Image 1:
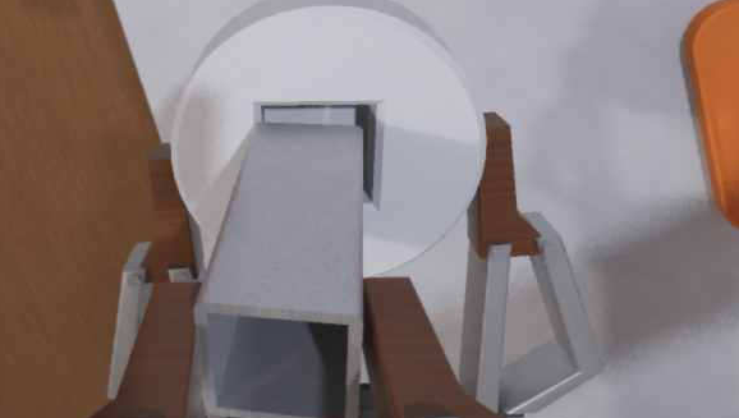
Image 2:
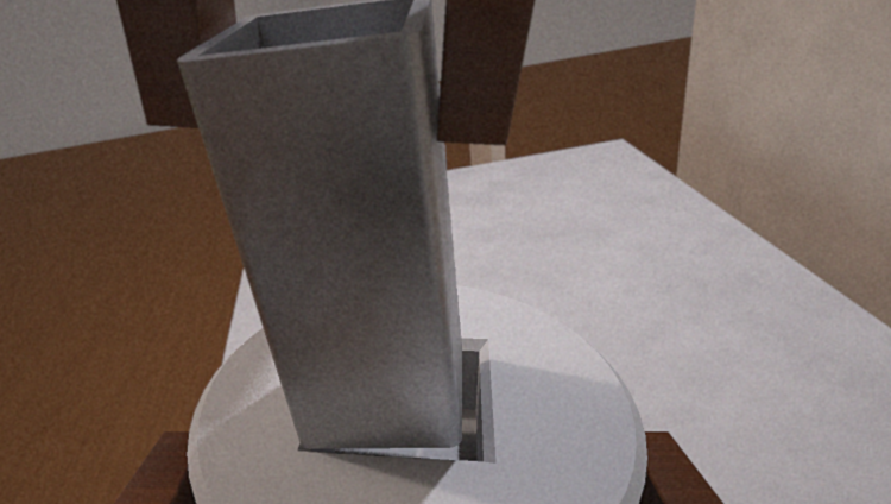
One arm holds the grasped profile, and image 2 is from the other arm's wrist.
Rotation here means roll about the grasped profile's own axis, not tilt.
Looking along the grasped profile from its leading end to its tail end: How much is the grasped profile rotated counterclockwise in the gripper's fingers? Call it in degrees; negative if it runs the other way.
0
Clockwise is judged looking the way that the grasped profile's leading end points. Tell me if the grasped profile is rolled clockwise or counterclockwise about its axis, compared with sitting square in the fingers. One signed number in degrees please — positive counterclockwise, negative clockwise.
0
